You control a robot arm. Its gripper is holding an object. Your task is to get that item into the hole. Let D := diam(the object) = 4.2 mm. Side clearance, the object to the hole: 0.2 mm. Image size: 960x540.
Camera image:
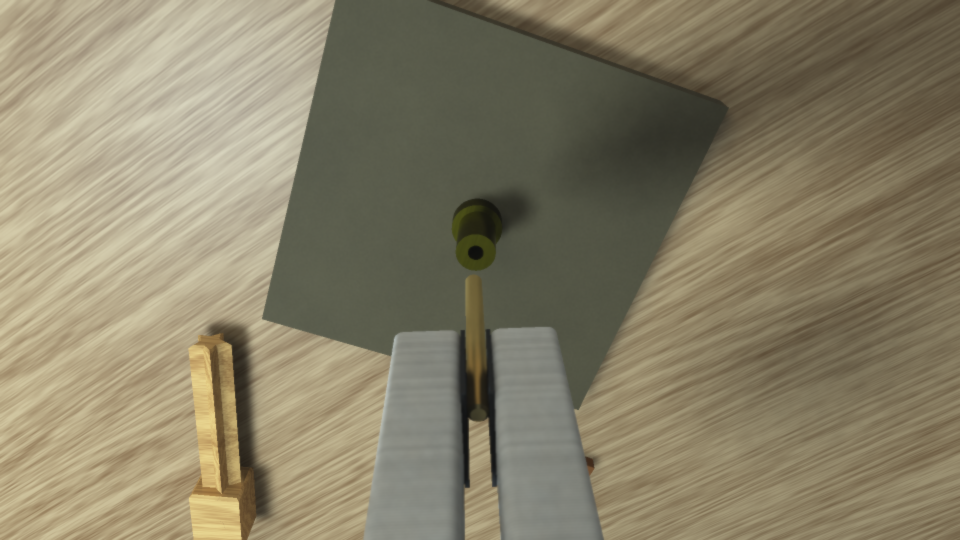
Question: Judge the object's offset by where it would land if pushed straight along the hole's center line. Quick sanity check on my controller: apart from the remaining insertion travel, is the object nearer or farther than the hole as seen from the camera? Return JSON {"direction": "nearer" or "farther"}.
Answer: {"direction": "nearer"}

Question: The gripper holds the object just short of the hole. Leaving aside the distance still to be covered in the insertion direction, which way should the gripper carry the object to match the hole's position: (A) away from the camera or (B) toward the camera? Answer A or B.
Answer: A

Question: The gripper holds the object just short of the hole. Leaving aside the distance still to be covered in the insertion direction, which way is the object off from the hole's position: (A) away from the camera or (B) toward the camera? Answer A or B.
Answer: B

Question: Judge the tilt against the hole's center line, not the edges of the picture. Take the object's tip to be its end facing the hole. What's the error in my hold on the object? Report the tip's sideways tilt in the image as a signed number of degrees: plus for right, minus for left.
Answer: -2°

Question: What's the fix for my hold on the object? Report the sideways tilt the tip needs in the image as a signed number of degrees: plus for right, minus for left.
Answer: 2°

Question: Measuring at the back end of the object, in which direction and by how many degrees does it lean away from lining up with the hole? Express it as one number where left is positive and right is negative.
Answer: -2°
